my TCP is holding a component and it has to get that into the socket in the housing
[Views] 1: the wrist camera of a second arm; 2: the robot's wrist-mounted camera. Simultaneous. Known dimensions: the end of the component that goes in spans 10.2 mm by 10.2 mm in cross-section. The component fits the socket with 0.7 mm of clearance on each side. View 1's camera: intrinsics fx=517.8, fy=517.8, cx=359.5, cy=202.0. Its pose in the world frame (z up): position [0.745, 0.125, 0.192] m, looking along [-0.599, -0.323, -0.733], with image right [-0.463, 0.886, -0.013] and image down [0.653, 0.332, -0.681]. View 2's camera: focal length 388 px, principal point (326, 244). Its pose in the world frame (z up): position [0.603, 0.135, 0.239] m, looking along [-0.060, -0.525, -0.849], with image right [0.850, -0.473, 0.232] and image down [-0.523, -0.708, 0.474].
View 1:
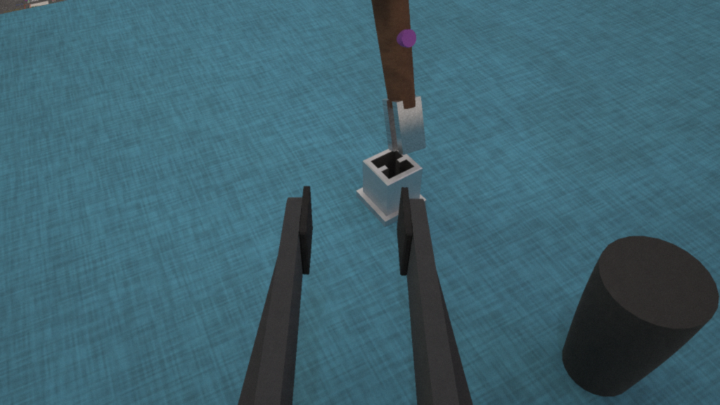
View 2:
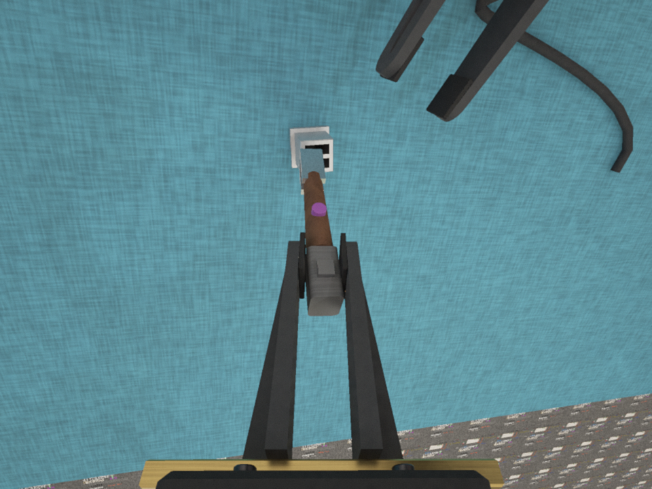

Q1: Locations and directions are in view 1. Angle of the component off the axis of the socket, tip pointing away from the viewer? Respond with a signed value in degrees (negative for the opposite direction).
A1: -24.3
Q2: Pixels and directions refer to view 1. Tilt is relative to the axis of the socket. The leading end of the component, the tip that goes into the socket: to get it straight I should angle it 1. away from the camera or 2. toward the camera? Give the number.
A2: 1
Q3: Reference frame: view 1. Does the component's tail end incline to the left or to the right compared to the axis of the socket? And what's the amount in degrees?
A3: 9.9 degrees left
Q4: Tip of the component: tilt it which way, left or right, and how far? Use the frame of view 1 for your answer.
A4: 9.9° to the left
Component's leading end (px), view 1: (407, 149)
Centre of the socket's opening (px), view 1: (392, 163)
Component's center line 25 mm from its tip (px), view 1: (399, 82)
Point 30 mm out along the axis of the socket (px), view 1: (395, 99)
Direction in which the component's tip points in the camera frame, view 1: [0.15, 0.92, 0.37]
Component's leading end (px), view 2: (310, 156)
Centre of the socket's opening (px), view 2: (317, 156)
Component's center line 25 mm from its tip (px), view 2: (314, 195)
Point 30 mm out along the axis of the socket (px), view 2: (332, 176)
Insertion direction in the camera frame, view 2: [-0.23, -0.47, 0.85]
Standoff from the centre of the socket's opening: 6.6 mm
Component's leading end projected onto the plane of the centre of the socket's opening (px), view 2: (307, 153)
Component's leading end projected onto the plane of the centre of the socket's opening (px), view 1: (406, 162)
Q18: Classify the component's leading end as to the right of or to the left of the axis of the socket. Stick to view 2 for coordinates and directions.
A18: Left
